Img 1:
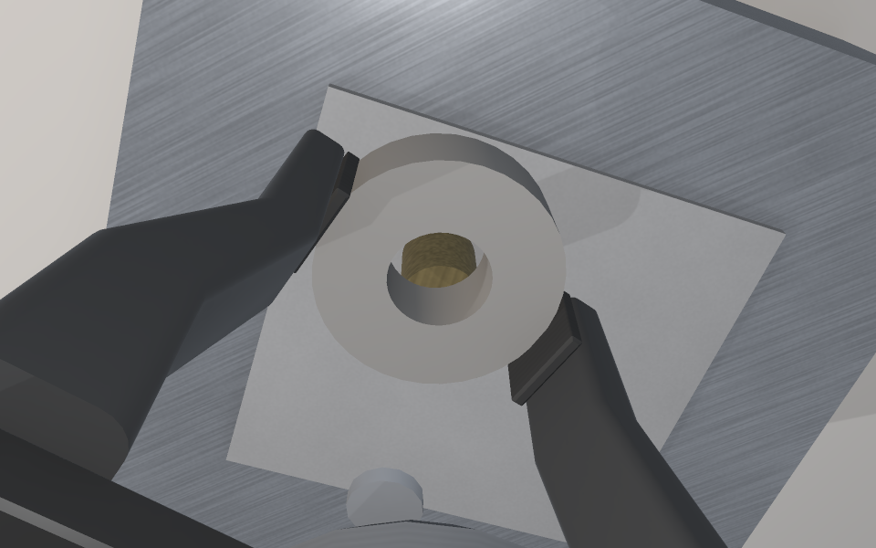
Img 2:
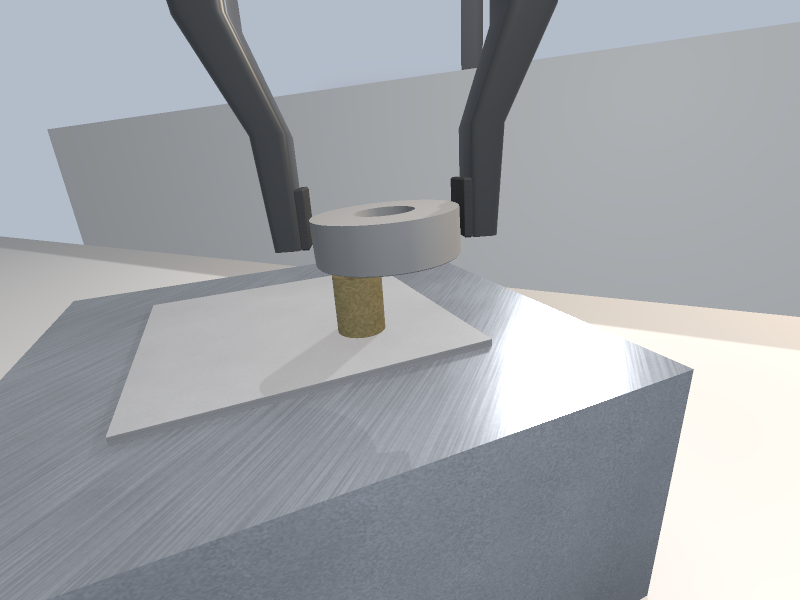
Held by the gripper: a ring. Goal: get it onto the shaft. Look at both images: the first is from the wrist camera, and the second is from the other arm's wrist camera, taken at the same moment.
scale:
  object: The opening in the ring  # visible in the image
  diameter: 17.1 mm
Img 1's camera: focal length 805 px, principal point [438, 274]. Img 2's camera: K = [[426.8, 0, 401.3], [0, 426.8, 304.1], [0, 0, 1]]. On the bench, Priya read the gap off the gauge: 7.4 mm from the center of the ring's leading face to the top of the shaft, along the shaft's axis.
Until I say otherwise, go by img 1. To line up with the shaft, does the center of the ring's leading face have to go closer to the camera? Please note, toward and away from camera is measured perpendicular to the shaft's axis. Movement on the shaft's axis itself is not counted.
No
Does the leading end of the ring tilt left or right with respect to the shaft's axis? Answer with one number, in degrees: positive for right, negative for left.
-2
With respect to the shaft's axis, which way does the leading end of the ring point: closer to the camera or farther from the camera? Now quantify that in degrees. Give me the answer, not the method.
1° closer
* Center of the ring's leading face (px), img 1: [436, 245]
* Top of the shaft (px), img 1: [440, 302]
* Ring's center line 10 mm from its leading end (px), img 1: [439, 272]
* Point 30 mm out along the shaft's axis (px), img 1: [443, 395]
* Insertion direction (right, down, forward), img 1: [-0.01, -0.46, 0.89]
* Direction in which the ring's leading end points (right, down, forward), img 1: [-0.04, -0.48, 0.88]
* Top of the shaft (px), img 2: [356, 272]
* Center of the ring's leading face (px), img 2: [388, 256]
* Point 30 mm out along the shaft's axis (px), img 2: [346, 173]
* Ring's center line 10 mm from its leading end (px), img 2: [385, 220]
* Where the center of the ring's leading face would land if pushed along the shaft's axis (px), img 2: [390, 281]
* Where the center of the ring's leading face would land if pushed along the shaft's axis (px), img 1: [435, 227]
